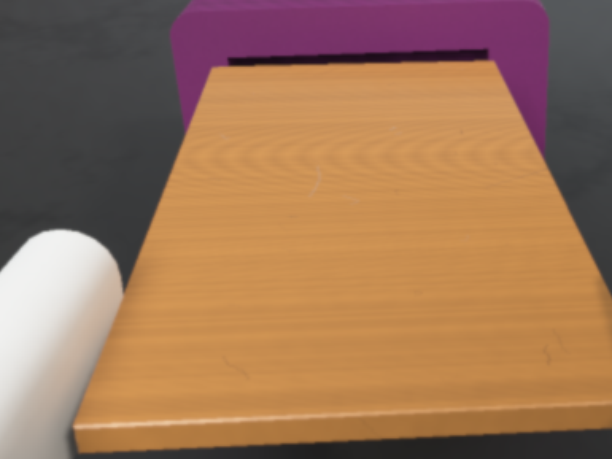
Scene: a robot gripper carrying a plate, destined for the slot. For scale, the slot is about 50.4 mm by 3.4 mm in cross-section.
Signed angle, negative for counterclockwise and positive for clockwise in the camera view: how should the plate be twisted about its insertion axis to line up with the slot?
-2°
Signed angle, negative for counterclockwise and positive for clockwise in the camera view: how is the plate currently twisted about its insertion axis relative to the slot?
2°
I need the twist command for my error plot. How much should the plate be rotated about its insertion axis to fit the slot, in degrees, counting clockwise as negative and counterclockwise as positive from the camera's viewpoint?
2°
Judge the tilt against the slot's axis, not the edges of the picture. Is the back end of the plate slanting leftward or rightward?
It slants rightward.
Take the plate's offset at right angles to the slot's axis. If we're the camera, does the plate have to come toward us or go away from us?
away from us
